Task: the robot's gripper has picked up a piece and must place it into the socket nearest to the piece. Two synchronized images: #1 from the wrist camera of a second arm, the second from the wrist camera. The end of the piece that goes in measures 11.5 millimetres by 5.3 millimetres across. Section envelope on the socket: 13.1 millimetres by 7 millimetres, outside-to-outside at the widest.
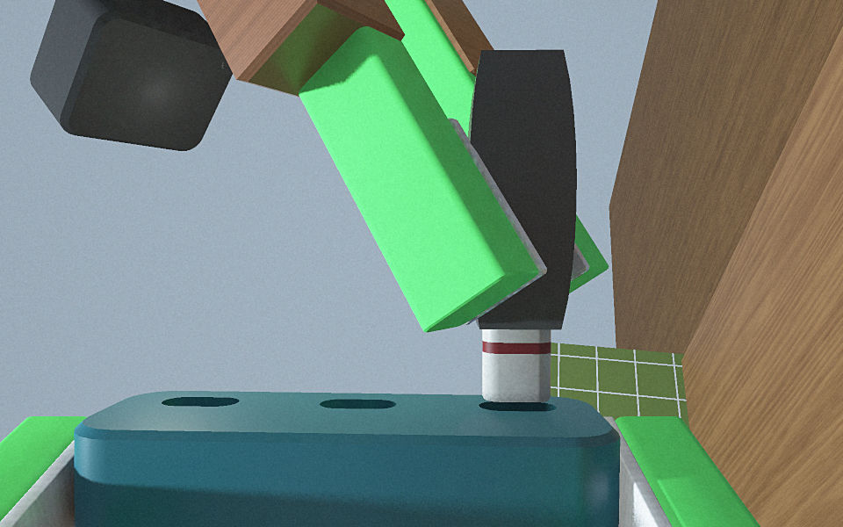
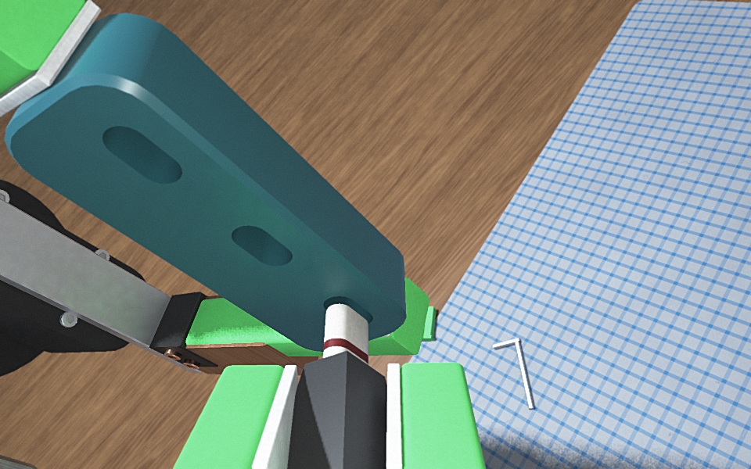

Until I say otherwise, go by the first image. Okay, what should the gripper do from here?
It's lined up and straight, so slide it straight in.

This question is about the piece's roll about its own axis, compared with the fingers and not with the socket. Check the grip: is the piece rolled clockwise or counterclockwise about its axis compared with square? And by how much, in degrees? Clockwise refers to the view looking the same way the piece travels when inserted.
31 deg counterclockwise
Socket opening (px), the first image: (517, 406)
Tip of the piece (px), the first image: (516, 398)
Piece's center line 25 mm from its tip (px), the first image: (517, 251)
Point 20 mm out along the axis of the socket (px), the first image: (518, 288)
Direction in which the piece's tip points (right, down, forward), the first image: [0.00, 1.00, 0.03]
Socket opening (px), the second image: (348, 311)
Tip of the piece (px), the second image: (347, 316)
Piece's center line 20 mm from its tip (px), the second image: (344, 407)
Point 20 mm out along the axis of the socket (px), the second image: (345, 401)
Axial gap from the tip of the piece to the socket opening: 1.3 mm
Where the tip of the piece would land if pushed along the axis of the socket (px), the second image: (348, 311)
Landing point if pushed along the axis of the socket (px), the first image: (516, 406)
